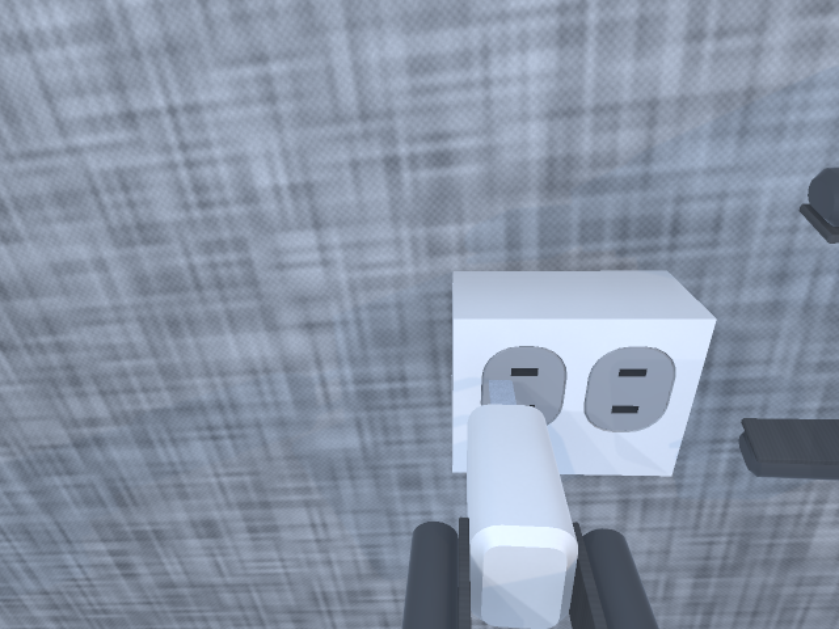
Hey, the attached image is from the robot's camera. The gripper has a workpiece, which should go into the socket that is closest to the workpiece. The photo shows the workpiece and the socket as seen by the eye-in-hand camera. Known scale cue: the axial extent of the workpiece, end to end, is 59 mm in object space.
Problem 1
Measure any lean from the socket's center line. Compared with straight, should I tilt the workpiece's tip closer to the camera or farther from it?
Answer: Closer to the camera.

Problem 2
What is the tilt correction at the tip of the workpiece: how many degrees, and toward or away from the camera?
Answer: 4.1° toward the camera

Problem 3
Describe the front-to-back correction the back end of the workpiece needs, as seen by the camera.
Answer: Leaning away from the camera

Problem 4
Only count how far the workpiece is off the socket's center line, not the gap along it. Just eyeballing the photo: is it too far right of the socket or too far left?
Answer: It's too far left.

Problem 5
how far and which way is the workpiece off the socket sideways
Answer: 7.1 mm left
